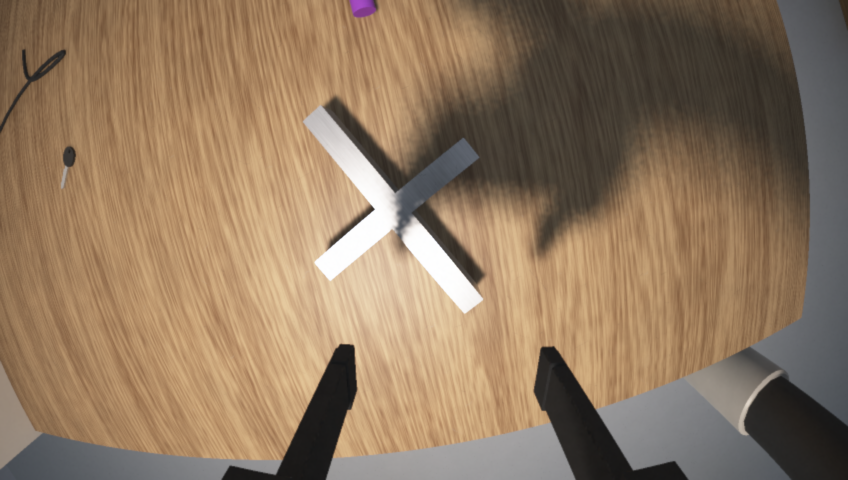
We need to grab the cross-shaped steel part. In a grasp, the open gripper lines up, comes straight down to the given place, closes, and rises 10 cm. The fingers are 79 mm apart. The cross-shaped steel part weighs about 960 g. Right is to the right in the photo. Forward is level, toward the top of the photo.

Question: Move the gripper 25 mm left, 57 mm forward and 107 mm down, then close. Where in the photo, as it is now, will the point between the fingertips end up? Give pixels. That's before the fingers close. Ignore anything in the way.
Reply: (404, 209)

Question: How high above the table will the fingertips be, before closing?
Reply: 11 mm

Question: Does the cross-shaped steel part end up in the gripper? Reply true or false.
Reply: true

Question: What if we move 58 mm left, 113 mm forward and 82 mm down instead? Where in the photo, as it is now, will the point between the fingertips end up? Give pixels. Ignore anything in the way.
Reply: (344, 121)

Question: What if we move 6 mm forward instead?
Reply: (447, 358)

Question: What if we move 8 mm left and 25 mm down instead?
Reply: (428, 345)

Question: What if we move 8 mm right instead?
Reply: (466, 371)

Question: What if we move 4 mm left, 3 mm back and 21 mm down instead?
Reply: (436, 355)

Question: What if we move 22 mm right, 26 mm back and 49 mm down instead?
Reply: (480, 365)

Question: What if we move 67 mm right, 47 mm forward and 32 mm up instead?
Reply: (647, 290)

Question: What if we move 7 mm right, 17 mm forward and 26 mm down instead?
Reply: (460, 313)
